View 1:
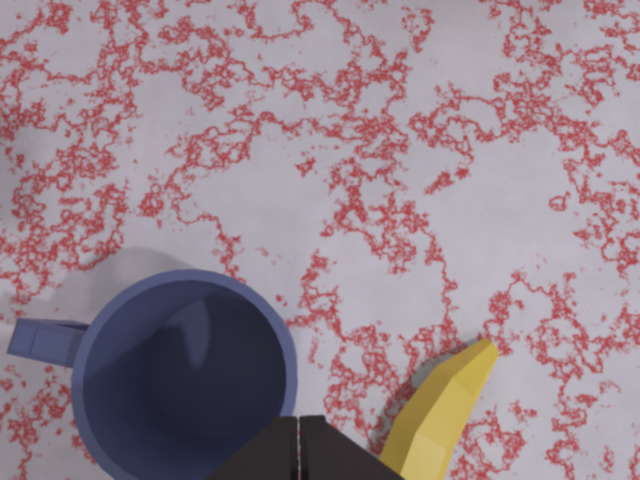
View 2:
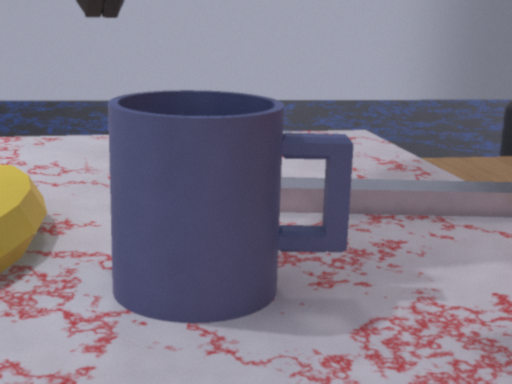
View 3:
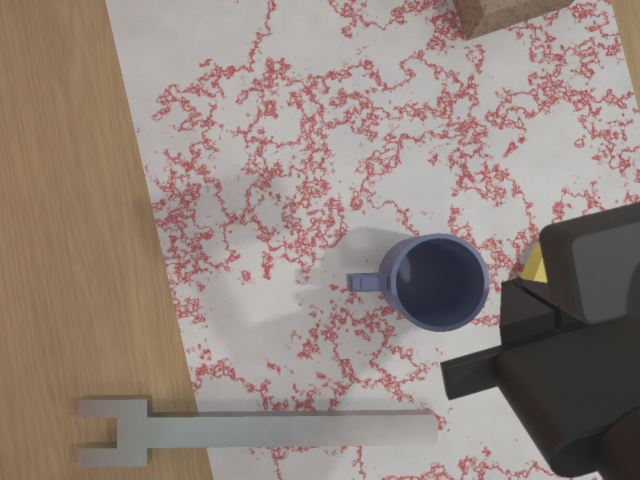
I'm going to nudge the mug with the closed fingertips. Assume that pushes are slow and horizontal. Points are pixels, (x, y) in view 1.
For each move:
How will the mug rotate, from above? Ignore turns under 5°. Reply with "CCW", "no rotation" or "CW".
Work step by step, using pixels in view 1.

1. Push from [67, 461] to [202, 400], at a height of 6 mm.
Center of mass: [193, 366]
Looking along the push, its line passes 14 mm right of the center of mass.
Pushing on the right turns it counterclockwise.
Answer: CCW
